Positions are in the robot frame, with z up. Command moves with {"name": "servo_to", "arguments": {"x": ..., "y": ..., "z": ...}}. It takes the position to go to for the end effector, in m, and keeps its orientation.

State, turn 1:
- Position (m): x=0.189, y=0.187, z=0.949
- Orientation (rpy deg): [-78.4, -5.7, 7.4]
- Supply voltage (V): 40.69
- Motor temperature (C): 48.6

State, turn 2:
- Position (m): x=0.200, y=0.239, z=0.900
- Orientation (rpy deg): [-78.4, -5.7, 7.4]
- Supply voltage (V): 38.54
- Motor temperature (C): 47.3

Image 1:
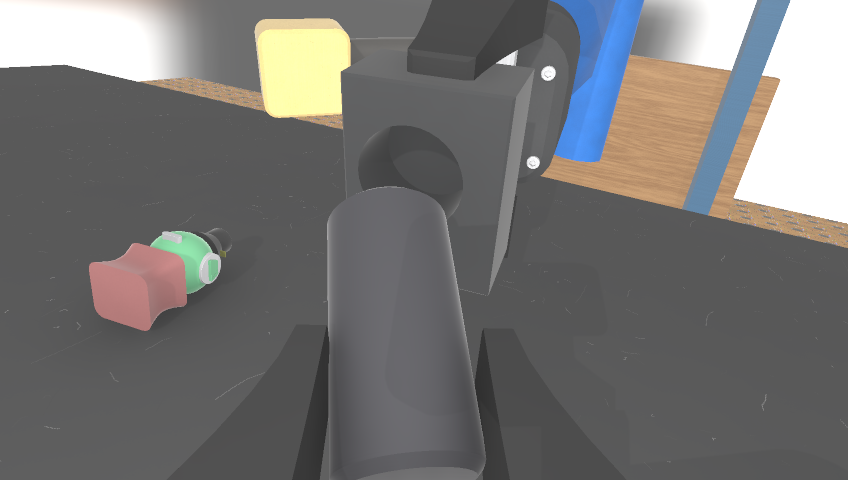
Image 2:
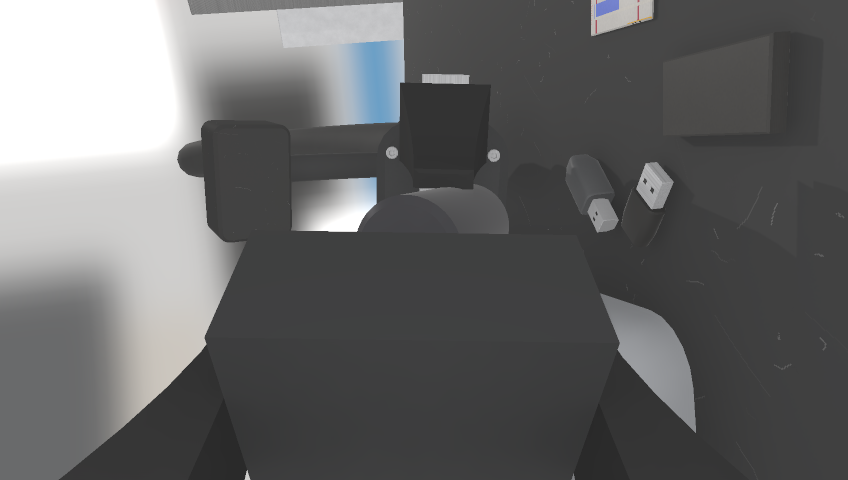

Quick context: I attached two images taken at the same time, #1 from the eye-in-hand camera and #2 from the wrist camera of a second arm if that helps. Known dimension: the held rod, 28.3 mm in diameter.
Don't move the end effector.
{"name": "servo_to", "arguments": {"x": 0.200, "y": 0.239, "z": 0.900}}
